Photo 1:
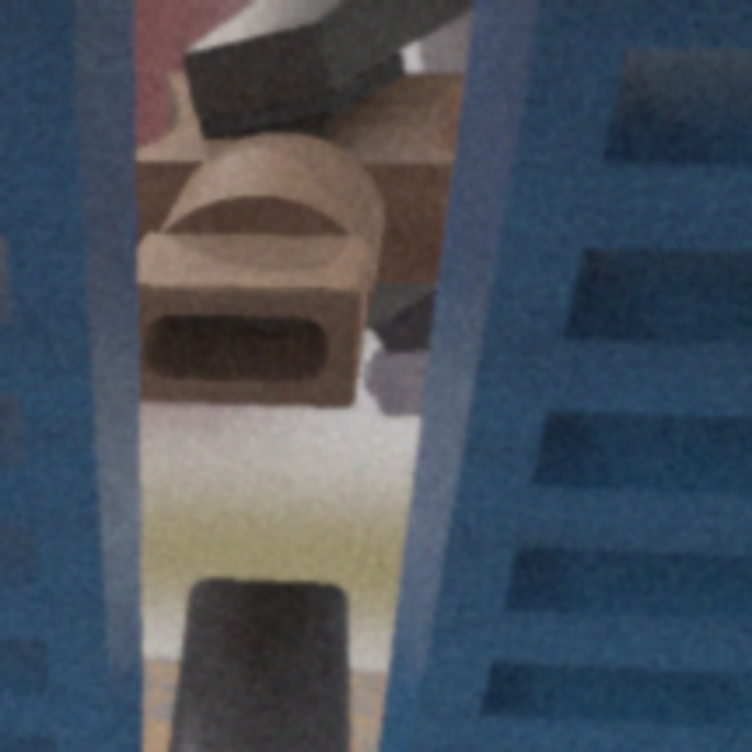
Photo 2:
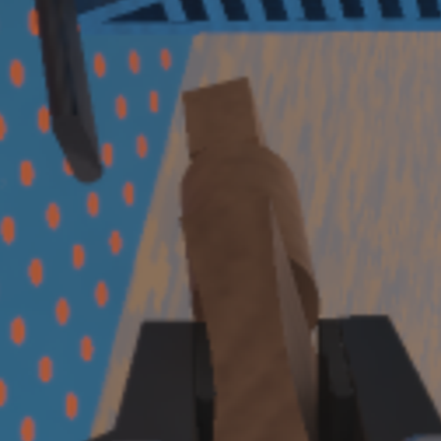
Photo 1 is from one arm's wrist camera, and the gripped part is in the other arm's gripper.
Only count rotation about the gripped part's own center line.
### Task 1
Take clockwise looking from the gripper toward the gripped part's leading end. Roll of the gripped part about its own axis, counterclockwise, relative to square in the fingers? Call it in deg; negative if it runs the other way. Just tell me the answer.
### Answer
13
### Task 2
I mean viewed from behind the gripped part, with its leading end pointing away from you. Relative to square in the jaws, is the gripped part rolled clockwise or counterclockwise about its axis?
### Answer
Counterclockwise
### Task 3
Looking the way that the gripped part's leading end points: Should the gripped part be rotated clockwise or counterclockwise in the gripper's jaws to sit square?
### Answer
Clockwise
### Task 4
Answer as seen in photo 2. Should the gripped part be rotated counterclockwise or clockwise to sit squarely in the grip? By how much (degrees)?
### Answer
Clockwise, 13°
